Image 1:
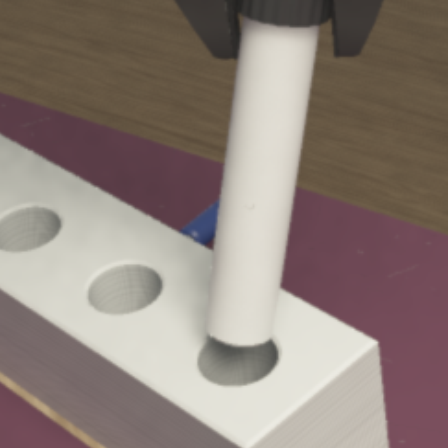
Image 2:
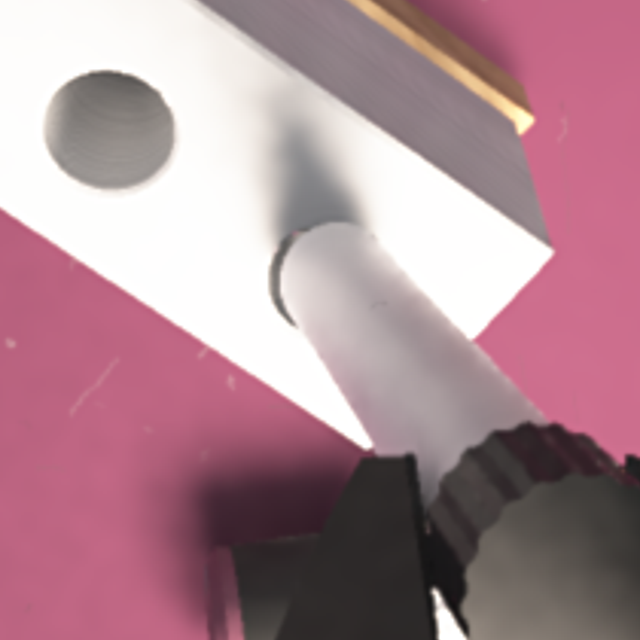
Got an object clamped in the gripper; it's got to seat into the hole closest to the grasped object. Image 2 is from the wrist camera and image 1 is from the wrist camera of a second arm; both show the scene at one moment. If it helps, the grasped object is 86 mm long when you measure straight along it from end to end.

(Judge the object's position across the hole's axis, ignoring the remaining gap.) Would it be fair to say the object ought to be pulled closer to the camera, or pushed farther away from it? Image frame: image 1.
pulled
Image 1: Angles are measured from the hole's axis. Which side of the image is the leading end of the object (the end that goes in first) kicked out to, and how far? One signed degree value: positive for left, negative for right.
15.7°
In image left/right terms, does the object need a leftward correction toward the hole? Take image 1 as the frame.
Yes
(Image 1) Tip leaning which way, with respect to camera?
Toward the camera.
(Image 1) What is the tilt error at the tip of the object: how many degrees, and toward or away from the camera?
12.8° toward the camera
